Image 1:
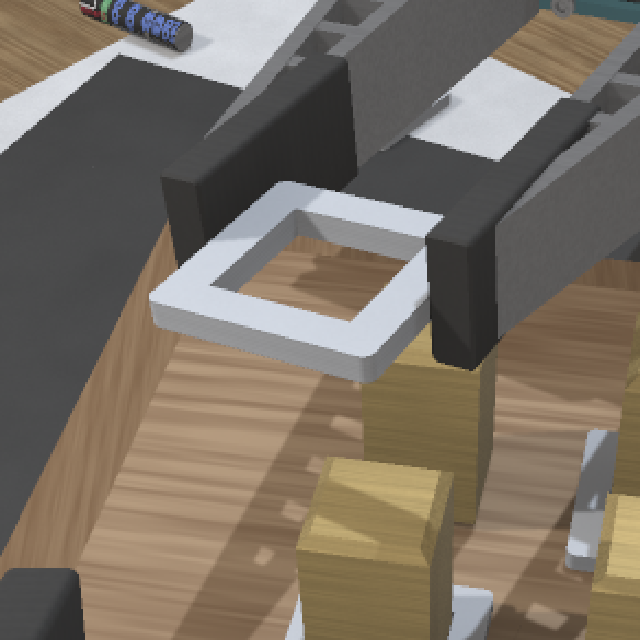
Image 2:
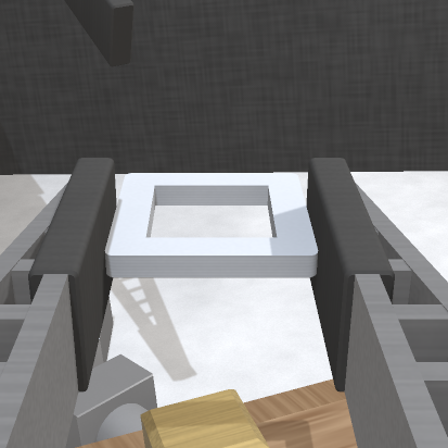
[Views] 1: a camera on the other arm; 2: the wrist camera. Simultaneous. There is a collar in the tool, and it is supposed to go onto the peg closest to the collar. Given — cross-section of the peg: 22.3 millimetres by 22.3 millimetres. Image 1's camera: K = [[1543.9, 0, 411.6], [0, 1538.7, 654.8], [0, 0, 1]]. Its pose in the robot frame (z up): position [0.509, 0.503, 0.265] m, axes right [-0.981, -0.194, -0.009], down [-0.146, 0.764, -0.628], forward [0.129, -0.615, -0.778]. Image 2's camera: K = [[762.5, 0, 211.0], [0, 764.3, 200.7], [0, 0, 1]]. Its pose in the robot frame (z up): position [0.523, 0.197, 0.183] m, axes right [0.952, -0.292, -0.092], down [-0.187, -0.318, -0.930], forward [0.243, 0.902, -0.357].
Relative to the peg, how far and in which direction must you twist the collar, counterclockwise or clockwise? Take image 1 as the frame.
Twist it 17° counterclockwise.
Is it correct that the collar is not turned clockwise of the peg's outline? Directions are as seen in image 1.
No
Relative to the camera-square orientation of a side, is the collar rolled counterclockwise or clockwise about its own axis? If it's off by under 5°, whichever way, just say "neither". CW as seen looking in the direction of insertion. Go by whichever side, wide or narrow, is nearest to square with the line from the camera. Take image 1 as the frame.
clockwise
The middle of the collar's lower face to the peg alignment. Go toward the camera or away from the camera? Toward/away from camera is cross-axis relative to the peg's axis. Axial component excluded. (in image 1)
toward
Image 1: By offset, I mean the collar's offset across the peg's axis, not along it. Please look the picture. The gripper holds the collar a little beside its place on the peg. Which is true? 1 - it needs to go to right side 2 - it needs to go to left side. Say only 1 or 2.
1
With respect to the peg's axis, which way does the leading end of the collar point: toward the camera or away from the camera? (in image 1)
toward
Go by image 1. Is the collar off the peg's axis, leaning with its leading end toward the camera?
yes
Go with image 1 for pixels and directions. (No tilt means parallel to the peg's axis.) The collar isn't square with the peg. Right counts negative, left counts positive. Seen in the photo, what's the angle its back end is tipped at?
3°
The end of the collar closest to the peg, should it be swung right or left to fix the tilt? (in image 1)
It should be swung left.
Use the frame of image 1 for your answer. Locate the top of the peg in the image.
x=376, y=501
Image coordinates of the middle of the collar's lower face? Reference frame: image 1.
x=324, y=289
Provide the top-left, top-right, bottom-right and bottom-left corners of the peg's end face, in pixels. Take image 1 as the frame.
x=334, y=456, x=440, y=470, x=419, y=548, x=309, y=533
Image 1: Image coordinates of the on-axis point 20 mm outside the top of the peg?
x=372, y=411
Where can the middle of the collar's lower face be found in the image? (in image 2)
x=211, y=230
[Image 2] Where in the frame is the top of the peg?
x=201, y=423
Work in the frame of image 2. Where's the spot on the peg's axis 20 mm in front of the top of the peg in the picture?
x=192, y=340
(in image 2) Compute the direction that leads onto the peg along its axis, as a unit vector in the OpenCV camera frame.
[0.09, 0.93, 0.36]
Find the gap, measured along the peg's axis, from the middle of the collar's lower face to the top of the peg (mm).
42.6 mm
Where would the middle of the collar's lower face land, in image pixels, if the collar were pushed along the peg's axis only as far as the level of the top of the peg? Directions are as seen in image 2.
x=229, y=414
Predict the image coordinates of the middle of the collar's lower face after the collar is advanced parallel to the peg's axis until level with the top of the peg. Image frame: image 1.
x=338, y=497
